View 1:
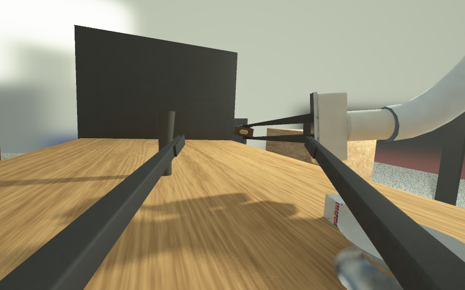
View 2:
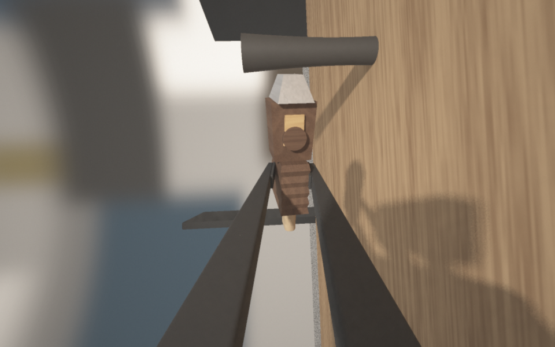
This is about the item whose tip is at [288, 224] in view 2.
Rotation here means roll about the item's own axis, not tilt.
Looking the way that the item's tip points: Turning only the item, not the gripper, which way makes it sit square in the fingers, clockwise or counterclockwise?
clockwise

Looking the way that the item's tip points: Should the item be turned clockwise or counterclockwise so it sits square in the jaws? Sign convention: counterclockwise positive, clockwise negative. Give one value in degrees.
-12
